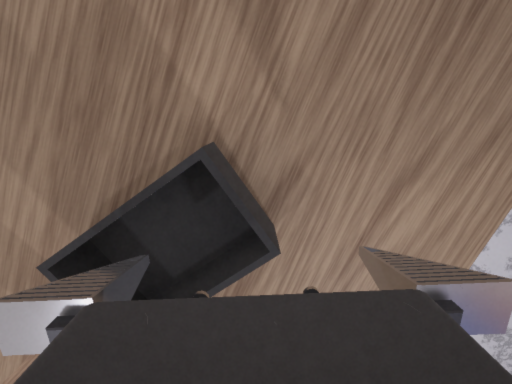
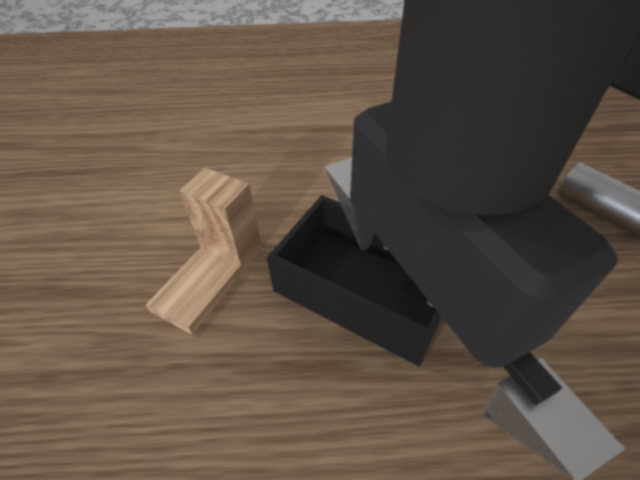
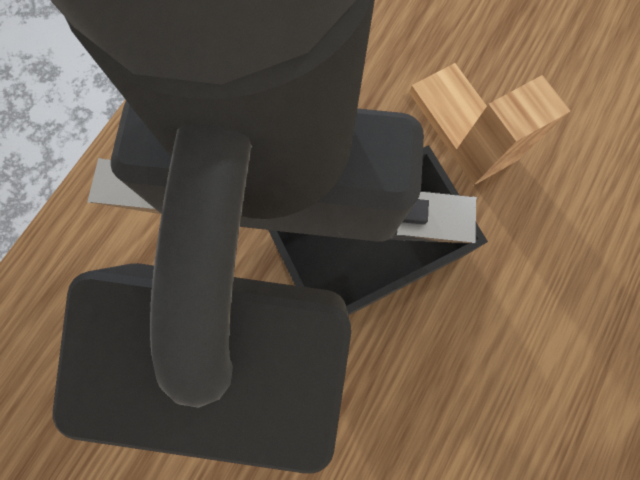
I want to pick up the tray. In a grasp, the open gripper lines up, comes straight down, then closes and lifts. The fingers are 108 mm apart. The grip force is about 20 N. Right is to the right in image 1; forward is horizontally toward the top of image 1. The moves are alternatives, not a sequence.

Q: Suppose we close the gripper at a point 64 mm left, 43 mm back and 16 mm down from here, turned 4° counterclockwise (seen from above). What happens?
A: A finger hits the stepped wooden block on the way in.

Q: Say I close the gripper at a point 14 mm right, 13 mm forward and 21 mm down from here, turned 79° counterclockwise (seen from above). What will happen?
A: It slips out as the fingers close.

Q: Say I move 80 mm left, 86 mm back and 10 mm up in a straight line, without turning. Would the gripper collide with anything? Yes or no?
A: Yes

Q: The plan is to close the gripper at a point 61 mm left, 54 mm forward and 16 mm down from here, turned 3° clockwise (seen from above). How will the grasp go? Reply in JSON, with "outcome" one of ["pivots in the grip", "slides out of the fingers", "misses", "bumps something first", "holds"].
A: {"outcome": "slides out of the fingers"}

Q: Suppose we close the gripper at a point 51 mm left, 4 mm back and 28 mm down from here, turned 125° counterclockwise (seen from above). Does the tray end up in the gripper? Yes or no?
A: Yes

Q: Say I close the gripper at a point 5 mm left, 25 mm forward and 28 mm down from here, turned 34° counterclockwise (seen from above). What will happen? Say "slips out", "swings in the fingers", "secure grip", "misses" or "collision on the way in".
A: secure grip
